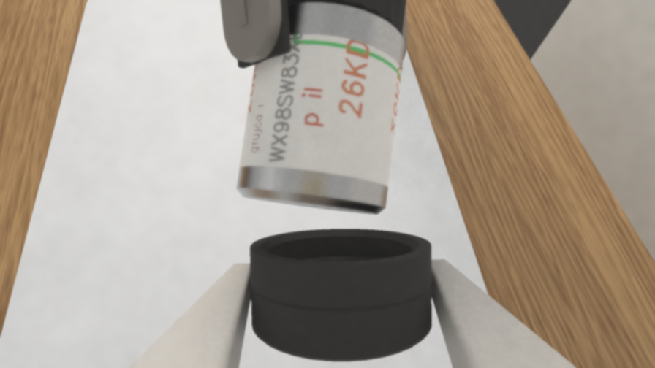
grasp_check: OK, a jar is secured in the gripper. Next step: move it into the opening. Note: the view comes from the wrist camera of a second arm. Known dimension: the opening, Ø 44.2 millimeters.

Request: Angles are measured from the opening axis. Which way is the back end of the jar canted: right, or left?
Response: It's canted right.
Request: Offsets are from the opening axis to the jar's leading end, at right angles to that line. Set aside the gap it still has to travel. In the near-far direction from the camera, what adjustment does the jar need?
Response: Move it farther from the camera.
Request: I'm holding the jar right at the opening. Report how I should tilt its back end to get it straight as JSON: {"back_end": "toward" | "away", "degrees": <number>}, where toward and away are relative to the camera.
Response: {"back_end": "toward", "degrees": 7}
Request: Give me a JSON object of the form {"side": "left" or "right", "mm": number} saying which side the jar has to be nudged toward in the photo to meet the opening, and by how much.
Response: {"side": "right", "mm": 9}
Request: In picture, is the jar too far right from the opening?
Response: No
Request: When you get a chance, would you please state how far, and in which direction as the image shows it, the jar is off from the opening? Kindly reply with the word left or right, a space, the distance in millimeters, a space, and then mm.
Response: left 9 mm
